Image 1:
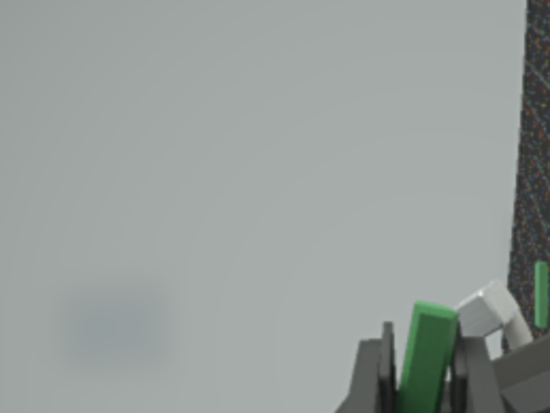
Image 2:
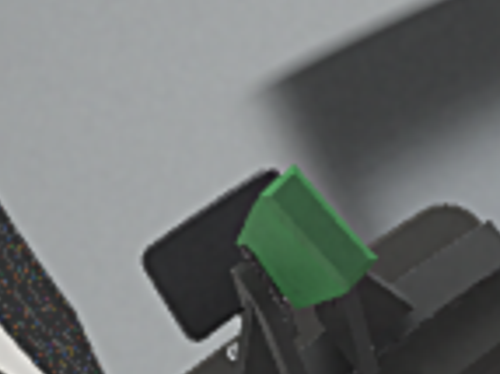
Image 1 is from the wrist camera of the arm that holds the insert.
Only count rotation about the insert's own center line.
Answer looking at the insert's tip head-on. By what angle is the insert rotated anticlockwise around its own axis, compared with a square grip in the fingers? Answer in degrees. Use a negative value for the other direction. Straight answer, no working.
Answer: 12

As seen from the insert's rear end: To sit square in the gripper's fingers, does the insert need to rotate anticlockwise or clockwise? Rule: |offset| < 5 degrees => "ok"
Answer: Anticlockwise
